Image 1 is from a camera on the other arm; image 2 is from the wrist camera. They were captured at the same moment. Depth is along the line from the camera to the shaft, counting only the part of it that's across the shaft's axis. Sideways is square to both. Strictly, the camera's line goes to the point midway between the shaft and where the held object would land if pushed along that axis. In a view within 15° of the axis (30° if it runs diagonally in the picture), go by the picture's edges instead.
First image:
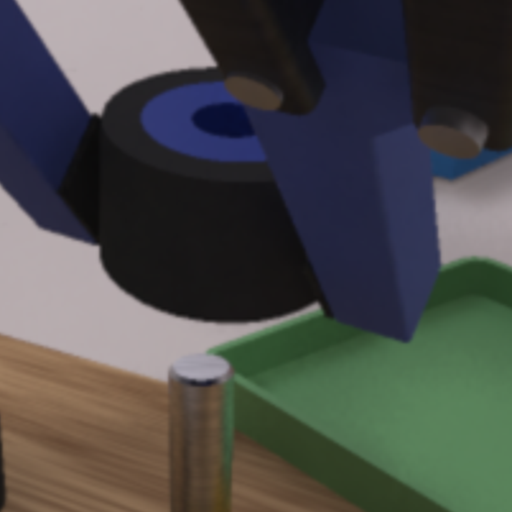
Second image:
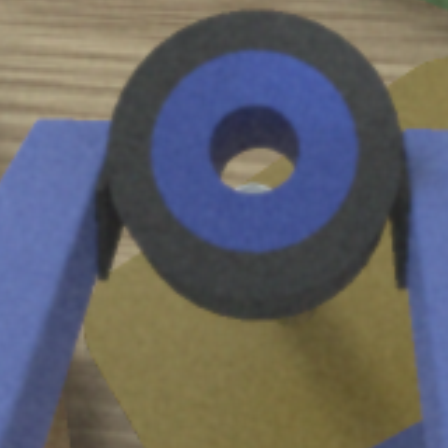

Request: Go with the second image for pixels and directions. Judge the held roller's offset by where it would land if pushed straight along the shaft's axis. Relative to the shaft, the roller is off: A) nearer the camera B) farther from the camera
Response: A
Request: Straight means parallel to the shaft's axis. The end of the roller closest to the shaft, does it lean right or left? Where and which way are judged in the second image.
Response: It leans left.
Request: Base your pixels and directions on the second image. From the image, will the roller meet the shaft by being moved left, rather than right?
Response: Yes
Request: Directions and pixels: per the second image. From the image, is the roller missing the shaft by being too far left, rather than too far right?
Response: No
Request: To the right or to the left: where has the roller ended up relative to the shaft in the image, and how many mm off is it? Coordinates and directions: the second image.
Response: To the right, 2.3 mm
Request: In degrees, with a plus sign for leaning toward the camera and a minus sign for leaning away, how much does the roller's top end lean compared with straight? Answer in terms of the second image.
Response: +8°
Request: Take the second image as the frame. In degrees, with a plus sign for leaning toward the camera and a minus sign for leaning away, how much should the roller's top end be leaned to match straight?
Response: -8°
